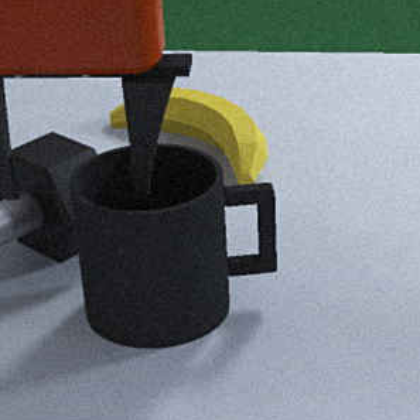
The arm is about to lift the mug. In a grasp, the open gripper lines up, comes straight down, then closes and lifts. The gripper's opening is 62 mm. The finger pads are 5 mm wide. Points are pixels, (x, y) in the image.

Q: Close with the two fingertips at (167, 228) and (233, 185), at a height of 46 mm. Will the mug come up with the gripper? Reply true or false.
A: true
